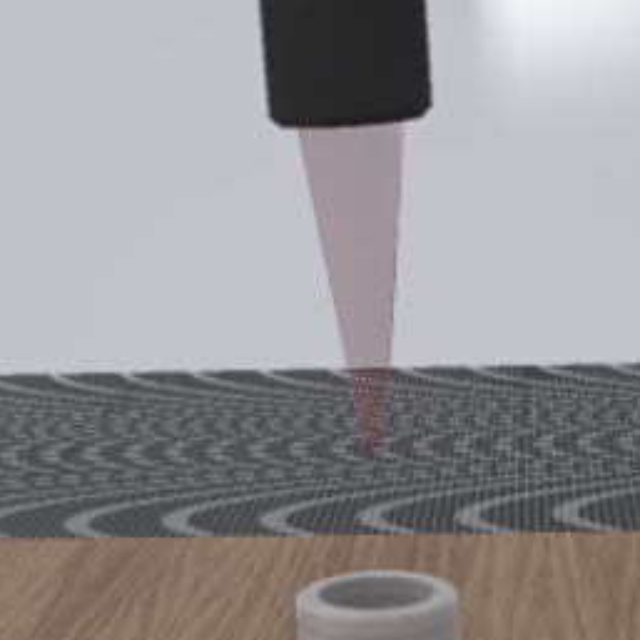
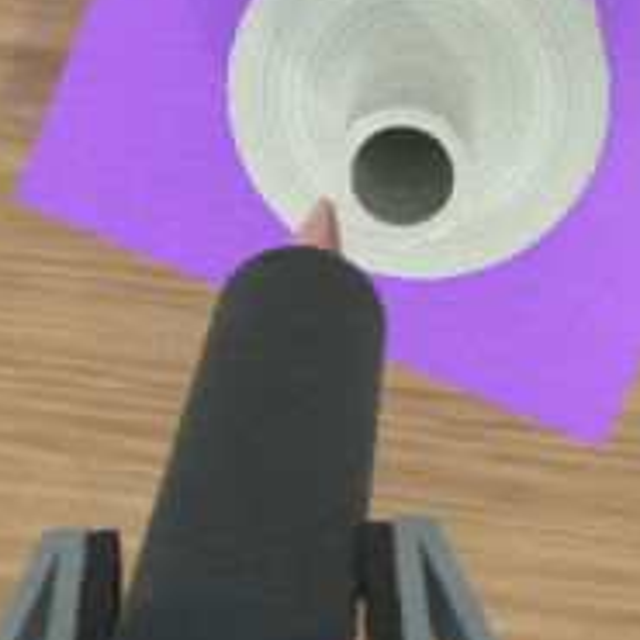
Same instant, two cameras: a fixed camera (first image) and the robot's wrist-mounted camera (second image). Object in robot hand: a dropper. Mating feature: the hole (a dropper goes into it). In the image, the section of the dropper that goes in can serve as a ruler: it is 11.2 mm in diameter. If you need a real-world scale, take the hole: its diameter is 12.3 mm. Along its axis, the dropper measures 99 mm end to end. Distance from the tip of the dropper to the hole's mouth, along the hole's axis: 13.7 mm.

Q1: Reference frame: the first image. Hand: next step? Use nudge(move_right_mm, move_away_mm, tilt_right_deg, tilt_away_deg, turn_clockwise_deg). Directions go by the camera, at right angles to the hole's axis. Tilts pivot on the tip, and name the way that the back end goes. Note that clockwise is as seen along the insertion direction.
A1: nudge(-0.3, -8.0, 2, 1, 0)
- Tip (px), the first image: (374, 446)
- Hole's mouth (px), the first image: (376, 592)
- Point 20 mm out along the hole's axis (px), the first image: (370, 402)
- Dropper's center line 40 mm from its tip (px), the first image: (346, 60)
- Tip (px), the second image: (324, 206)
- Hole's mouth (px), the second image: (402, 176)
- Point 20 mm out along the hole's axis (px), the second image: (392, 228)
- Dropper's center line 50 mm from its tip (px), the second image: (286, 393)
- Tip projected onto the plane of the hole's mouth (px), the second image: (334, 172)
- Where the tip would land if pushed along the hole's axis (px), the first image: (378, 571)
